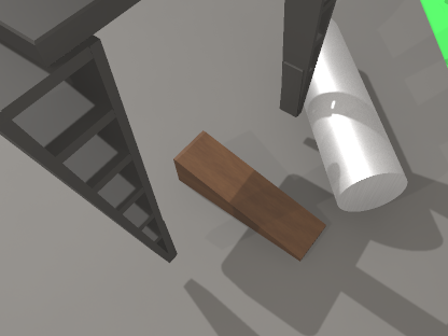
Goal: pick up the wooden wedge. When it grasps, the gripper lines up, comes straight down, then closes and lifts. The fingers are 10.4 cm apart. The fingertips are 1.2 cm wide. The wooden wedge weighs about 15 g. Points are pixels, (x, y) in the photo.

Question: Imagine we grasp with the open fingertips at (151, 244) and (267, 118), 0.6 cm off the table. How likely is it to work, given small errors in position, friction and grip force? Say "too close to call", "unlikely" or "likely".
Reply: likely
